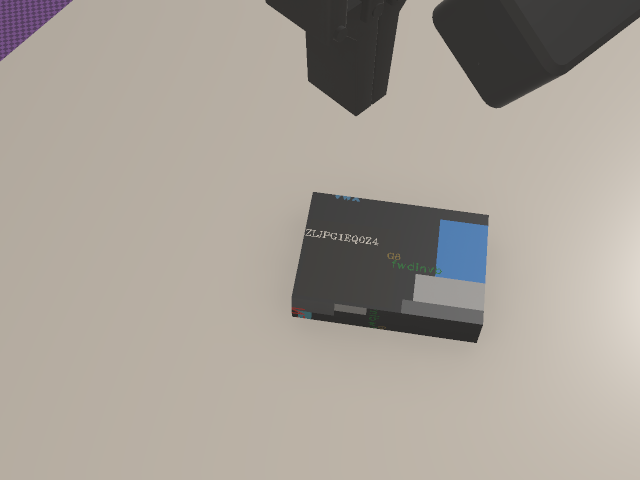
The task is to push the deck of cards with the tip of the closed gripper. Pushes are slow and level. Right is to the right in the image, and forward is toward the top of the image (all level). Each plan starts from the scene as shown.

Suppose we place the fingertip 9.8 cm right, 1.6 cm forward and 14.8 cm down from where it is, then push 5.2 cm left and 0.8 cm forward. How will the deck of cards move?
It slides along with almost no turn.

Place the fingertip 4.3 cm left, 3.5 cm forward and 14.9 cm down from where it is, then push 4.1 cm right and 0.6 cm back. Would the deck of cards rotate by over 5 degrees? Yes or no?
No

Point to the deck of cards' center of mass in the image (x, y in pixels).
[392, 264]
